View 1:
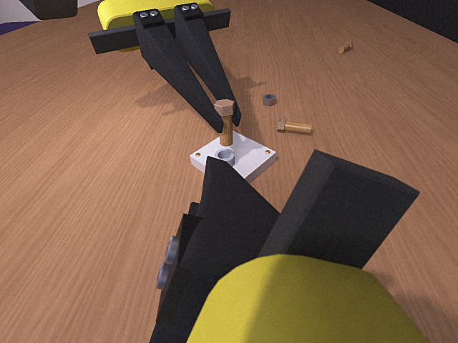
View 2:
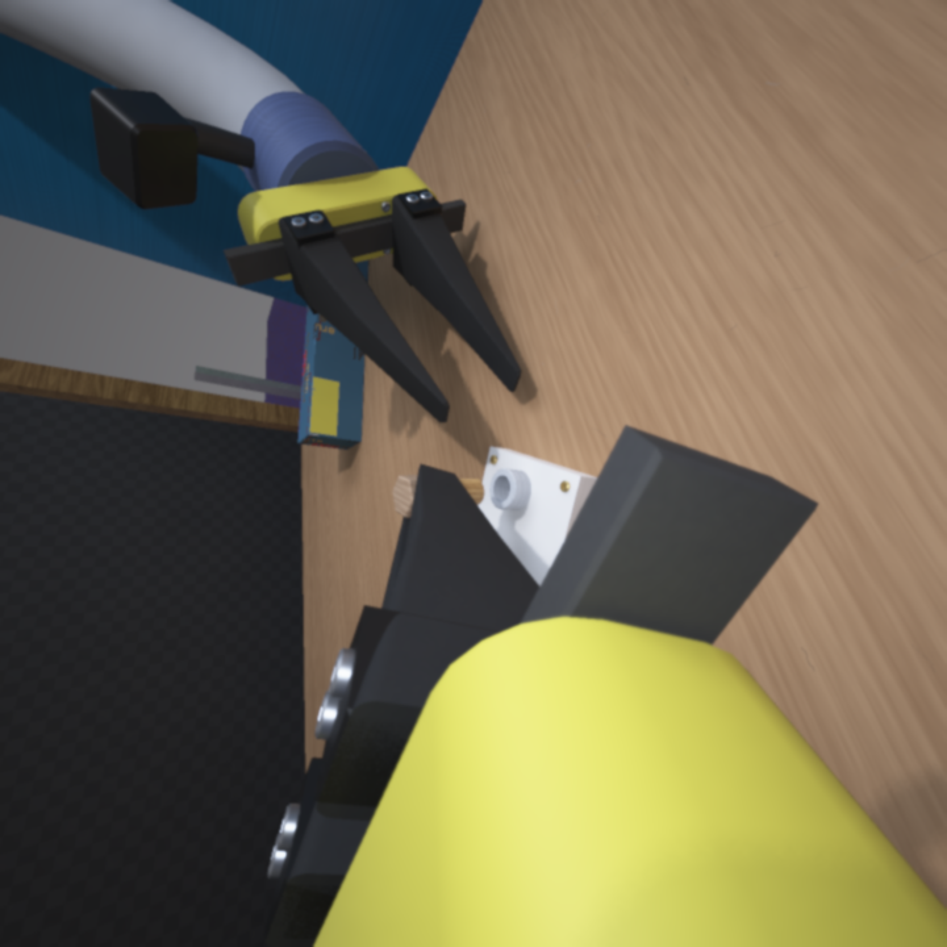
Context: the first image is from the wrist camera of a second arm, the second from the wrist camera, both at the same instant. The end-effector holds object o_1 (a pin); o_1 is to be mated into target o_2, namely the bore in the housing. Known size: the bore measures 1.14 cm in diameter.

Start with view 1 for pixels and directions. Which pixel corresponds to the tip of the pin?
[226, 142]
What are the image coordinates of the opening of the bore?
[224, 154]
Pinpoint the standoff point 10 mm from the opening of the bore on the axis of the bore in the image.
[223, 145]
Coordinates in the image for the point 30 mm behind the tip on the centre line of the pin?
[224, 107]
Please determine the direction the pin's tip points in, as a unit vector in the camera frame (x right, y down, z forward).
[0.03, 0.79, 0.61]
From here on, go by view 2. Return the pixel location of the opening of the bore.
[501, 488]
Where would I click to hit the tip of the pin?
[476, 491]
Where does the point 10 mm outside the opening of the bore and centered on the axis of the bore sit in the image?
[482, 486]
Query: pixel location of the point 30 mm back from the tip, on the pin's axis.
[411, 495]
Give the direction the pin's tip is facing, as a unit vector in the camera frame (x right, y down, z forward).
[0.80, -0.01, 0.60]
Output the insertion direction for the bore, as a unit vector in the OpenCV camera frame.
[0.82, 0.10, 0.56]
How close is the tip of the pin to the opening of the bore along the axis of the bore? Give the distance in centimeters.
1.16 cm
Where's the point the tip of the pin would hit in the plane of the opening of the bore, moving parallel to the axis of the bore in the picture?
[498, 493]
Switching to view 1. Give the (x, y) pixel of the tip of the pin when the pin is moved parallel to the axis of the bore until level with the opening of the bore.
[227, 153]
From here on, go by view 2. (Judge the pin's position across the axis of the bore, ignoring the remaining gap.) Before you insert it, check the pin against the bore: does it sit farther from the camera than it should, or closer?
Farther
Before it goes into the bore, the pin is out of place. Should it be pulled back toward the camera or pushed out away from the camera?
Pulled back
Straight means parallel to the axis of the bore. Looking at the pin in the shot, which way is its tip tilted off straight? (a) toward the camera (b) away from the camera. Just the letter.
b
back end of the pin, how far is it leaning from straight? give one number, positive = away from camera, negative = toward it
-3°
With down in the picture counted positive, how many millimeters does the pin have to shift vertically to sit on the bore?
-2.1 mm
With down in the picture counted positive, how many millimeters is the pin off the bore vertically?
2.1 mm
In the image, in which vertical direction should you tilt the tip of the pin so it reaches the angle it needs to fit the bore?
Down
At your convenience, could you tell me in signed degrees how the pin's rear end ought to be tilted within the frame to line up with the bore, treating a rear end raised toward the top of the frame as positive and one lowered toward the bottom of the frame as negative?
+7°
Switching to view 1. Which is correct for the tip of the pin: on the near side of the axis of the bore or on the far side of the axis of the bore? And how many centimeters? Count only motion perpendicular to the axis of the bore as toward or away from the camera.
Far side, 0.08 cm
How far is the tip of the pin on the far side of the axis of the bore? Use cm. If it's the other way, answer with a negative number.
0.08
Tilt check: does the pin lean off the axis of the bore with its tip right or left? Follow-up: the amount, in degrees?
Left, 2°
